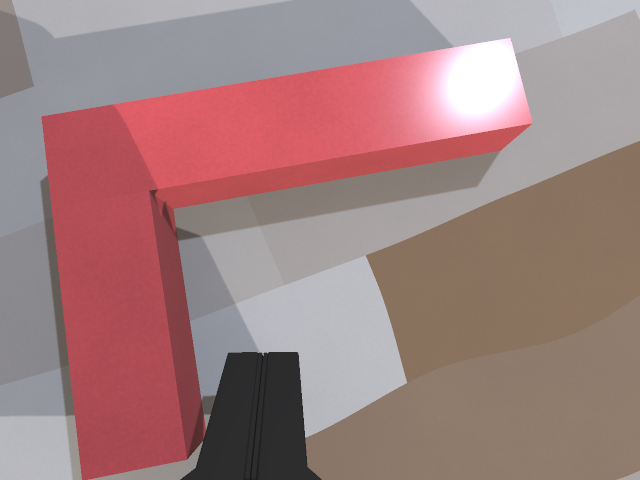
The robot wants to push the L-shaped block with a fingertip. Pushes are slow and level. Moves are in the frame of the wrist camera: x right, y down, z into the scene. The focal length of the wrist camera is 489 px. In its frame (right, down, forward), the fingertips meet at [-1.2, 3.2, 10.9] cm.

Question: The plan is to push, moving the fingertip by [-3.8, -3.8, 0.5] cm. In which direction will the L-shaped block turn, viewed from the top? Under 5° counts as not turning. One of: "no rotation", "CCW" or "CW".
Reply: CW

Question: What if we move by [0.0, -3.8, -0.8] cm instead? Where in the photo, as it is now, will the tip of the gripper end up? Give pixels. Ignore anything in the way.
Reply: [261, 213]
